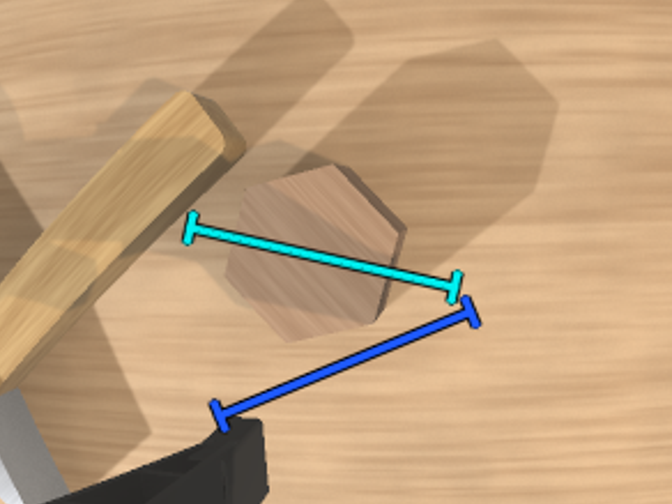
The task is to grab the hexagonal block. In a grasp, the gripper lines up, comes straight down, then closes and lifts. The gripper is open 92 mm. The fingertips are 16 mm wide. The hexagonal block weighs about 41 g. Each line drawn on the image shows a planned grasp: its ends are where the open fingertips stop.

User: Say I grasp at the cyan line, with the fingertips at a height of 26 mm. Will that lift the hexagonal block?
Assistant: Yes.
